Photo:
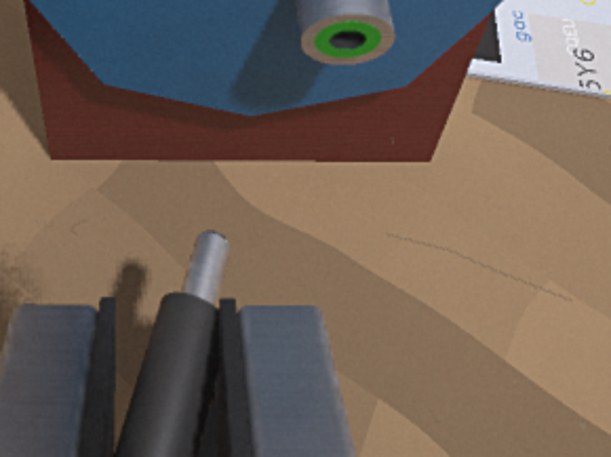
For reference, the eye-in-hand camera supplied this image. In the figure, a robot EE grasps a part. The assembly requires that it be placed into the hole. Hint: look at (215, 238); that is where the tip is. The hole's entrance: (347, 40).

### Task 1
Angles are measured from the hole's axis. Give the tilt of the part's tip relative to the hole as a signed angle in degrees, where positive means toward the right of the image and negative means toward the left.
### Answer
+16°
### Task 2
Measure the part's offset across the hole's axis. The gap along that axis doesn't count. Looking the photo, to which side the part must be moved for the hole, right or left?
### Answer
Right
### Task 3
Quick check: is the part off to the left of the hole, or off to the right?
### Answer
It's off to the left.
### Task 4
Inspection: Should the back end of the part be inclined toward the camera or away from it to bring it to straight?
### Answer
The back end should be inclined 10° away from the camera.
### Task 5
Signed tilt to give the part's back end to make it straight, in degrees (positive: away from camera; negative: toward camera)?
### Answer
+10°
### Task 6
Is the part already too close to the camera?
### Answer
No
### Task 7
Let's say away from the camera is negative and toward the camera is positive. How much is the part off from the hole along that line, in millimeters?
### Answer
-19.8 mm
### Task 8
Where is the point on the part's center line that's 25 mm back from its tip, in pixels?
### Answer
(163, 427)
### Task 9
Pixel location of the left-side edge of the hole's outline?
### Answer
(329, 41)
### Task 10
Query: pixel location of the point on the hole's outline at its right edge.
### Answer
(366, 38)
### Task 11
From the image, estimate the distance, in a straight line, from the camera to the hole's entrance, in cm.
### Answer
14.9 cm
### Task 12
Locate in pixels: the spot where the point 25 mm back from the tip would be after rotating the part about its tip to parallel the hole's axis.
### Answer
(220, 448)
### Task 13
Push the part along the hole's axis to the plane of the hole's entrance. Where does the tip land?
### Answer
(211, 110)
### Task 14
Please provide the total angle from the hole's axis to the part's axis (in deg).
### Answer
19 degrees
